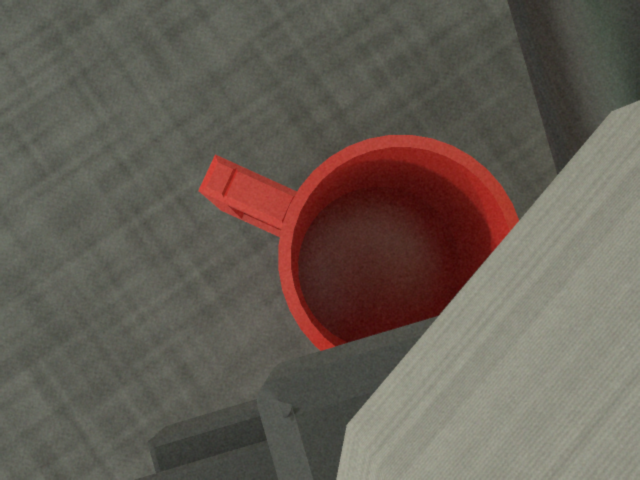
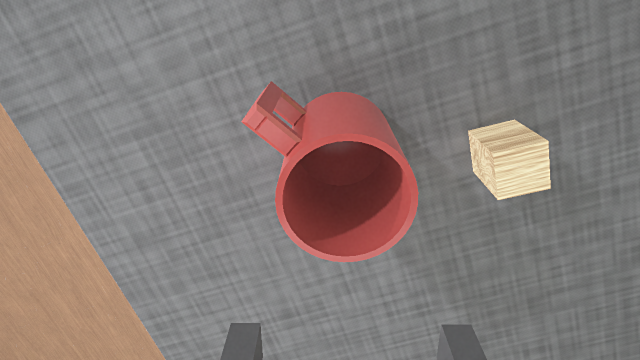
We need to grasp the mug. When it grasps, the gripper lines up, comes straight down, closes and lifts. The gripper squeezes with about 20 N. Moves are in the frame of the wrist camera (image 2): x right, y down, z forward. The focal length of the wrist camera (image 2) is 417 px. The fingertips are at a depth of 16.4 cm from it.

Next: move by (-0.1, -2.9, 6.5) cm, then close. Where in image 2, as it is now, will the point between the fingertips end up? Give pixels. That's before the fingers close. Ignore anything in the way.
(340, 240)

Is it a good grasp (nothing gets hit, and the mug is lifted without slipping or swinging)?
No

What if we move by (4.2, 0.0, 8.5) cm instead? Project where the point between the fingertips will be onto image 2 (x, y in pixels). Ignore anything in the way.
(409, 283)

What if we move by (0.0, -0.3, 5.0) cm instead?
(342, 295)
